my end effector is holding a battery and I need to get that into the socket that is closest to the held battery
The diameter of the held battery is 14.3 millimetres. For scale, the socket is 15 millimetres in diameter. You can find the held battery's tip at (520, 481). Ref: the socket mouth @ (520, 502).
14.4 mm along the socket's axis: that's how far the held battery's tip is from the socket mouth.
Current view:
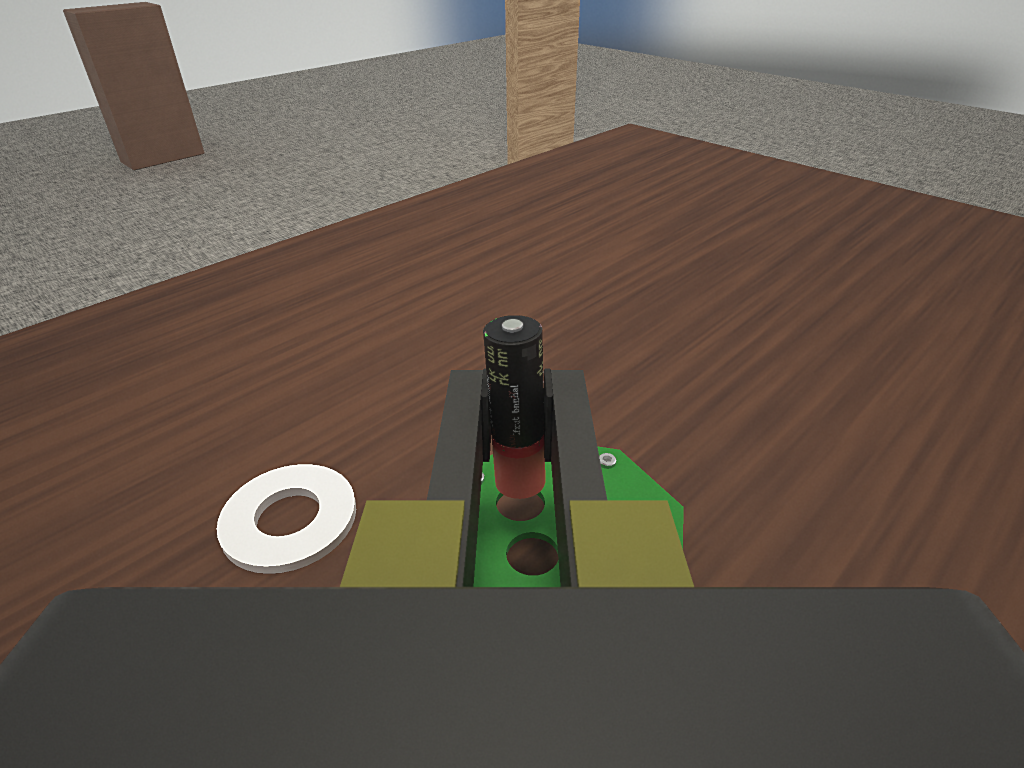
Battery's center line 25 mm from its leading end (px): (516, 411)
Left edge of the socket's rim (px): (496, 502)
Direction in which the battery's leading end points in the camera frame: [0.04, 0.83, 0.56]
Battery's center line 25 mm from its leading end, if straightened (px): (520, 414)
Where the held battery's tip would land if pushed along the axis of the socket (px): (520, 515)
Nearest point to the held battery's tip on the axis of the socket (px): (520, 468)
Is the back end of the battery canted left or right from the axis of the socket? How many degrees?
2° left
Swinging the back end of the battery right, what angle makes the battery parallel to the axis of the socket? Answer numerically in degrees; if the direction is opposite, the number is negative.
+2
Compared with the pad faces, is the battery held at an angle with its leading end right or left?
Right
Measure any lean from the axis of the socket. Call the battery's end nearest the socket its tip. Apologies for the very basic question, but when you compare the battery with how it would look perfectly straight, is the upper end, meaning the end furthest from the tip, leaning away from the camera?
Yes
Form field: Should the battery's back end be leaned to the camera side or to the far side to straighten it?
The back end should be leaned 3° to the camera side.
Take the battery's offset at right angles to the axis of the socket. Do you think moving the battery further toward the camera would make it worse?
Yes
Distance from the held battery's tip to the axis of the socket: 5.4 mm
